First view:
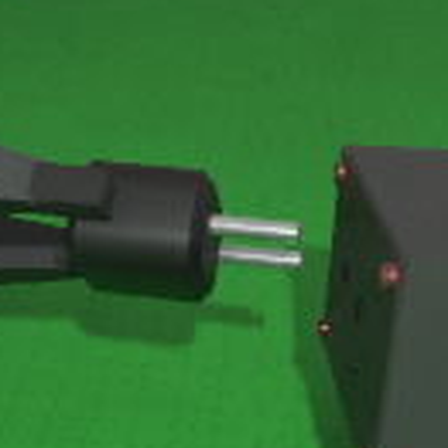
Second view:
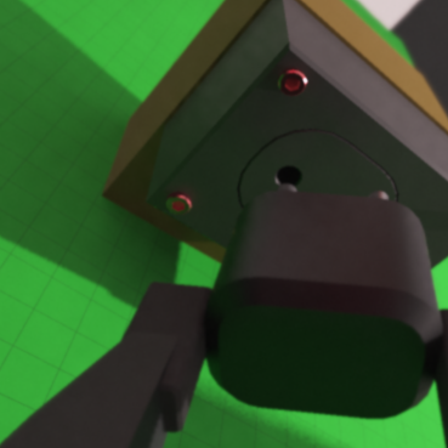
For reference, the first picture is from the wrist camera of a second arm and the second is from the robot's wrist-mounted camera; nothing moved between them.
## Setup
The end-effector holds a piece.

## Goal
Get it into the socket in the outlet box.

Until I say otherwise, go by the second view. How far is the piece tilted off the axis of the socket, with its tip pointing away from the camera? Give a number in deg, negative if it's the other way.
9

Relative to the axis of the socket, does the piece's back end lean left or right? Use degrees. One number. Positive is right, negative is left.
-8

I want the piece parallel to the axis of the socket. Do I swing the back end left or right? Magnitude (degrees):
8° right

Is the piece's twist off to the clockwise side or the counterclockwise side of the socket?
counterclockwise

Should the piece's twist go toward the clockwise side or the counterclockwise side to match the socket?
clockwise

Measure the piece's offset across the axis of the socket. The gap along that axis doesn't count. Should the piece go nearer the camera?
No

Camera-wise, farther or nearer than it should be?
Nearer
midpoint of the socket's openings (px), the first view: (351, 290)
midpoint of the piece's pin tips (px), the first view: (301, 248)
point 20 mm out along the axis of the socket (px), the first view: (257, 287)
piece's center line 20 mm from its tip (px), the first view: (208, 239)
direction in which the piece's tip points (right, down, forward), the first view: [0.98, 0.09, -0.16]
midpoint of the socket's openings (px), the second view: (319, 198)
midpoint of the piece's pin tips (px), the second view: (332, 195)
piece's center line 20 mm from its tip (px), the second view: (328, 249)
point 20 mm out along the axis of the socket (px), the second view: (329, 256)
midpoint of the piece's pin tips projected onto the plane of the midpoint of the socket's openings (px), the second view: (326, 167)
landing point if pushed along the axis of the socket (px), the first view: (351, 250)

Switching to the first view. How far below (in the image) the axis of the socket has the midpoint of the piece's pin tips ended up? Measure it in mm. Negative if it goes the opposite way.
-8.6

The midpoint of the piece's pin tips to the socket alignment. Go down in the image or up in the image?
down

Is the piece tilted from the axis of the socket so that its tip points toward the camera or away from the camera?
toward

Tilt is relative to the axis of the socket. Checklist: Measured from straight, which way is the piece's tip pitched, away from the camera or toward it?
The tip is pitched 11° toward the camera.
